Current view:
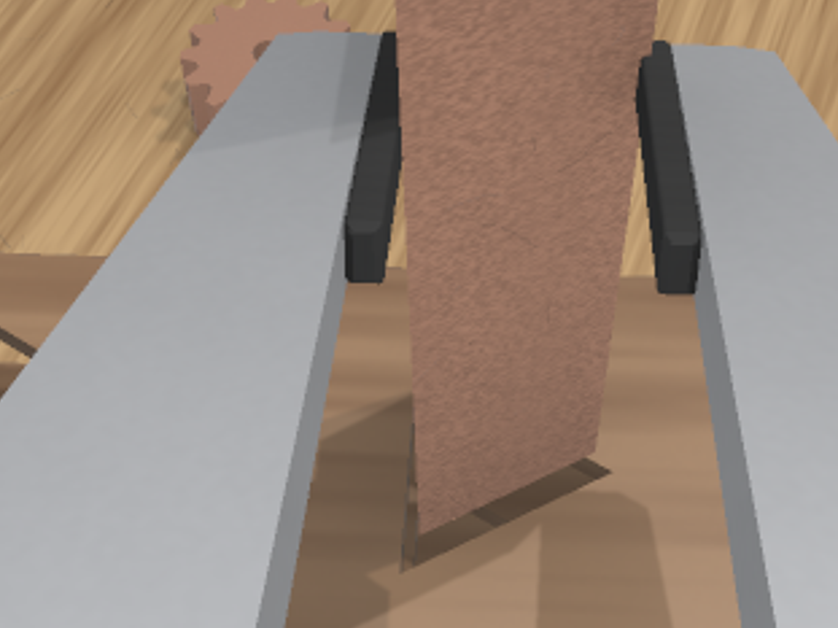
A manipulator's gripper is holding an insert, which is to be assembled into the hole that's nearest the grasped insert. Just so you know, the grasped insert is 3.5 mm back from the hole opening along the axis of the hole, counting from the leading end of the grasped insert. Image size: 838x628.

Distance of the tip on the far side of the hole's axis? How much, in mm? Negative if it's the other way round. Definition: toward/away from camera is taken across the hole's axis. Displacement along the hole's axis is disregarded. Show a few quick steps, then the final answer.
Tip at (482, 448), hole at (476, 466)
Gap along the axis ≈ 3.5 mm
Pushed straight in, it lands at (481, 467)
Its miss has a component of 0.3 px toward the camera
Scale that way ≈ 9.4 px/mm
Offset = 0.3 / 9.4 = 0.0 mm
Final answer: 0.0
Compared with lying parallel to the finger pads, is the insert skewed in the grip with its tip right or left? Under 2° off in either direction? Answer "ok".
ok
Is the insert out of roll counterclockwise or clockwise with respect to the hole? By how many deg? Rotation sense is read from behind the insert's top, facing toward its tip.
0°
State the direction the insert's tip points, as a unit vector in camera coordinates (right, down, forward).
[-0.02, 0.63, 0.78]
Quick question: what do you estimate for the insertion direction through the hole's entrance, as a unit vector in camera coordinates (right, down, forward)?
[-0.02, 0.63, 0.78]
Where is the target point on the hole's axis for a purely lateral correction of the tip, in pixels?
(477, 447)
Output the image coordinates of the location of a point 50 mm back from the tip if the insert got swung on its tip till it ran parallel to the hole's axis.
(491, 66)
